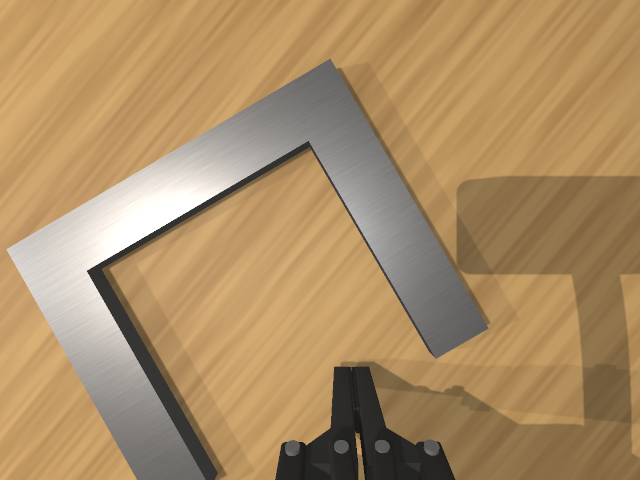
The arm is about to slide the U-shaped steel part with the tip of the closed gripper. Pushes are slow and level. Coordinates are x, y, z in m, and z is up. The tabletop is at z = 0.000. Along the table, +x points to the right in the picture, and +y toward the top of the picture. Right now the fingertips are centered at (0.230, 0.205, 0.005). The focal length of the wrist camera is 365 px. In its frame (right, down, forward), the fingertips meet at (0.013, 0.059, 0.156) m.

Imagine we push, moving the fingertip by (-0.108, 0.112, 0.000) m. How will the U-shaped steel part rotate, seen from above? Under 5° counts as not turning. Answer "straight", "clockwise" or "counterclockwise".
straight
